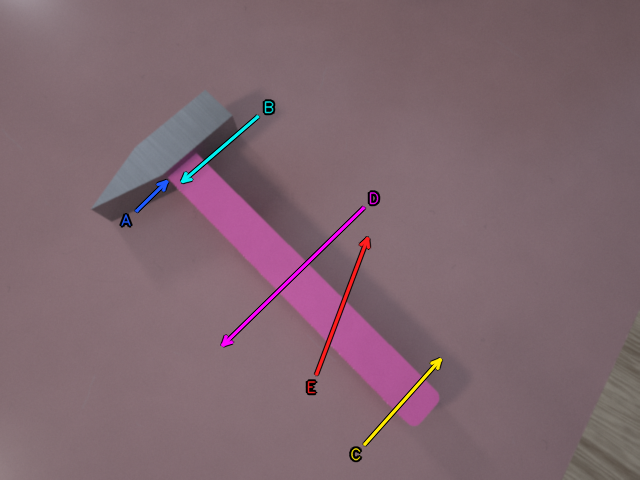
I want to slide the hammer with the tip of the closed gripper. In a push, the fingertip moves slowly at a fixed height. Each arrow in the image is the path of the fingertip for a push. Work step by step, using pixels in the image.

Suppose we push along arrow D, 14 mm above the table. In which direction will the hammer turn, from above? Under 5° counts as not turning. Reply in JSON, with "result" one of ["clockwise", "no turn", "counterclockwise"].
Center of mass: (189, 167)
Path: (363, 207) to (223, 344)
Looking along the push, its line passes 95 mm left of the center of mass.
Pushing on the left turns it clockwise.
Answer: {"result": "clockwise"}
